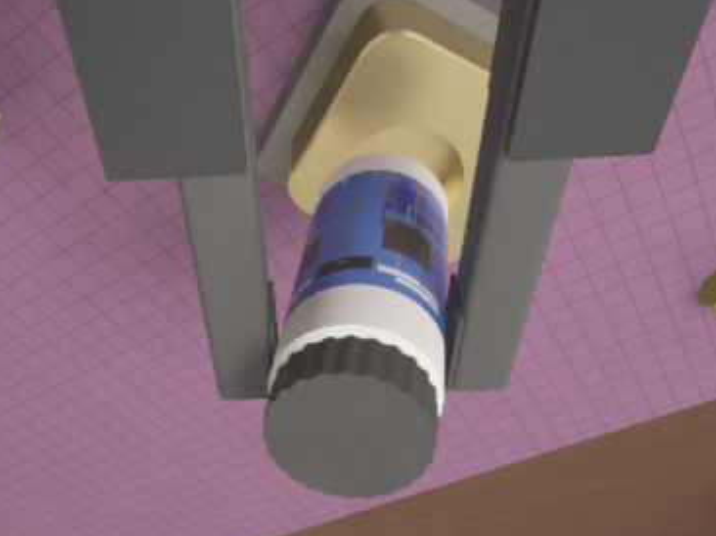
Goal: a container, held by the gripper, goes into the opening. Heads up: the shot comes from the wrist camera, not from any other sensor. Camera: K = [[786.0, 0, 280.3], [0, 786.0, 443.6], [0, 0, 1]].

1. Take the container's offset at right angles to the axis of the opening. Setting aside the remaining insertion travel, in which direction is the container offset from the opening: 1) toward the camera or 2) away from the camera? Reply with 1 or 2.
1
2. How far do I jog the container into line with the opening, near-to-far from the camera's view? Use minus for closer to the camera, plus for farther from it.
+14.7 mm
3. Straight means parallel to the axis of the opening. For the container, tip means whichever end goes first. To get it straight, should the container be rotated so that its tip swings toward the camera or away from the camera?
Toward the camera
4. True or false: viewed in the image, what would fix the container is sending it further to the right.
True
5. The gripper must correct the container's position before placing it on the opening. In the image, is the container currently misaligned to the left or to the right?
To the left
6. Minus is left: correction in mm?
6.9 mm
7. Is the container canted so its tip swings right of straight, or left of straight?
Right
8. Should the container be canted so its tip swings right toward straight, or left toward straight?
Left
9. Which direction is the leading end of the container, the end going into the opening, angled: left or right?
right
